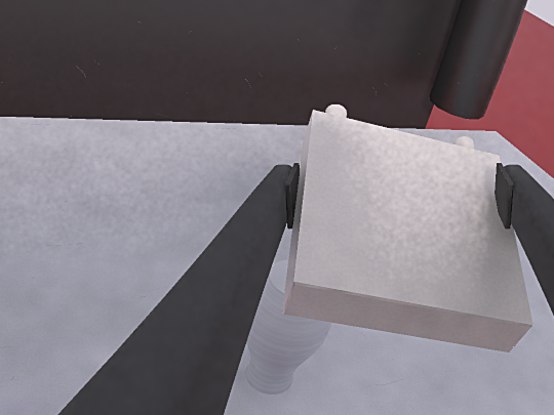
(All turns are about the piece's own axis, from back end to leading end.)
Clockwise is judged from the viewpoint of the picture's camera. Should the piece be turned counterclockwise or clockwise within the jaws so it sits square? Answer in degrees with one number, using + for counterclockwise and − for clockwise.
18

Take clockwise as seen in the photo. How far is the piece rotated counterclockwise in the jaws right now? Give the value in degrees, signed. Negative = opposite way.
-18

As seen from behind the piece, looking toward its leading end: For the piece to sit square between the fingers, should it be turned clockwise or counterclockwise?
Counterclockwise
